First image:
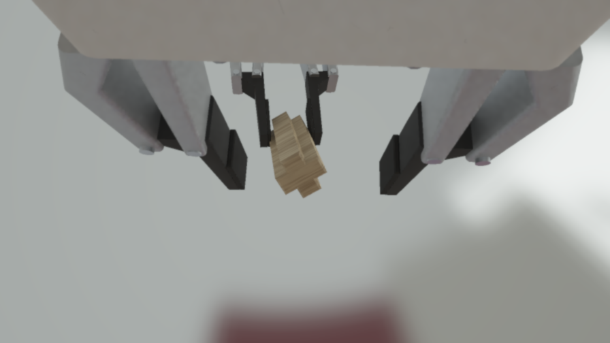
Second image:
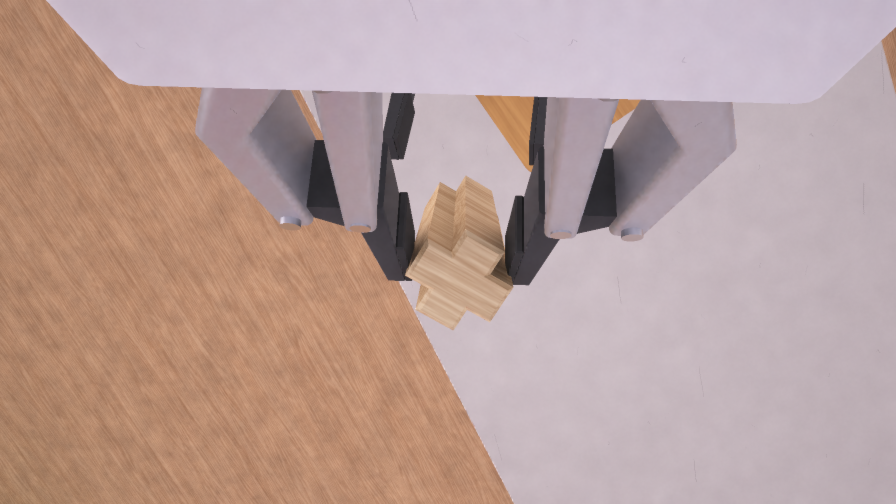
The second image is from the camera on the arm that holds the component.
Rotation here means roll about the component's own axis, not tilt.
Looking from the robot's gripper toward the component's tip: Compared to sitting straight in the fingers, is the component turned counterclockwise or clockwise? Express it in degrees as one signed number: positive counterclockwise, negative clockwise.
-29

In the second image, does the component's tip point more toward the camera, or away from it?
away

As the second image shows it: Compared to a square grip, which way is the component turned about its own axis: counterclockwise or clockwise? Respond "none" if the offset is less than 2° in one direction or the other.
clockwise
